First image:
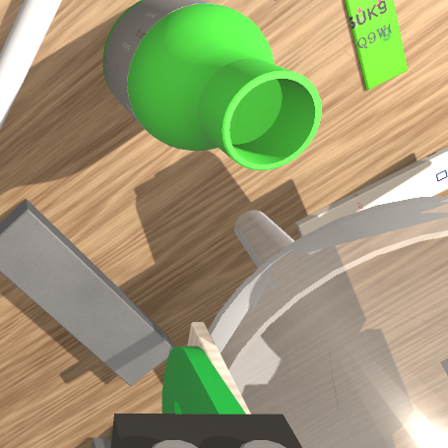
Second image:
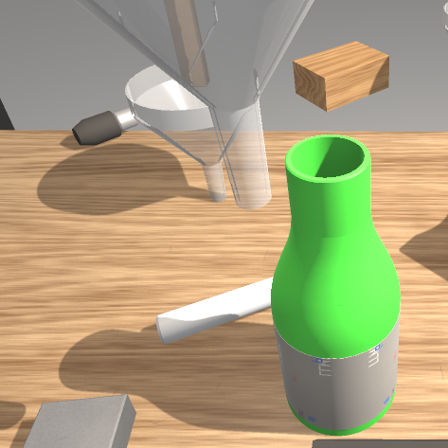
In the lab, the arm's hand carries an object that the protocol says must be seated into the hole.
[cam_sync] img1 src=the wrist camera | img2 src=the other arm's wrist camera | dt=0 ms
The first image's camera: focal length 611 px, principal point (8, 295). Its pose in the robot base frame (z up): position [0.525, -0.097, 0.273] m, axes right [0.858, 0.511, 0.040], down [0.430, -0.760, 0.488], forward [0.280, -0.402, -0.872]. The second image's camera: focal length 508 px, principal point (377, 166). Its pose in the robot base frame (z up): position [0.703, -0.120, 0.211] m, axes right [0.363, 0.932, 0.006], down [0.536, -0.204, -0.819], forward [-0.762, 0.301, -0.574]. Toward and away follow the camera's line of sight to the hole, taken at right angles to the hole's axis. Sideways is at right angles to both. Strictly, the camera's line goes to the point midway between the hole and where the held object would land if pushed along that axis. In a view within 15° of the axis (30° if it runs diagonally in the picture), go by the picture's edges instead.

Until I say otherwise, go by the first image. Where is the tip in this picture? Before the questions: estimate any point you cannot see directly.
(251, 225)
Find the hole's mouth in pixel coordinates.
(272, 122)
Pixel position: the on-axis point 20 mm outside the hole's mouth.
(315, 147)
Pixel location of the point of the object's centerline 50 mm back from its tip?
(350, 340)
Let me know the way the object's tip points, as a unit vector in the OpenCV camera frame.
[0.01, -0.49, 0.87]
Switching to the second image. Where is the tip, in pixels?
(253, 198)
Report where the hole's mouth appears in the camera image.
(327, 156)
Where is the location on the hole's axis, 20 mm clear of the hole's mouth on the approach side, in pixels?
(323, 85)
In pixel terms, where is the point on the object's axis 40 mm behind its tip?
(217, 24)
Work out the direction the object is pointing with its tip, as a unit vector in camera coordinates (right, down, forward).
[0.03, 0.84, 0.55]
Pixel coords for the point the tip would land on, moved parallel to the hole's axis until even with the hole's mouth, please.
(254, 202)
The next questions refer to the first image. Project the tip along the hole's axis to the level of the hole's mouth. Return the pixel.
(249, 224)
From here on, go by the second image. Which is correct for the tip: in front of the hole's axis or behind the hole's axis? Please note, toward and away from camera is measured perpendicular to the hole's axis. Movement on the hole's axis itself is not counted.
In front
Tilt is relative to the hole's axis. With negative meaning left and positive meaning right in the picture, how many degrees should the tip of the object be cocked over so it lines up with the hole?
-2°
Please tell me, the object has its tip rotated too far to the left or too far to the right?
Too far to the right.
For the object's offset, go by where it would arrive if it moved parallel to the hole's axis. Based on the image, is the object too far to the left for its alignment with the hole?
Yes
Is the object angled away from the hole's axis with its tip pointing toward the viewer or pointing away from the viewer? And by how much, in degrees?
Toward, 2 degrees
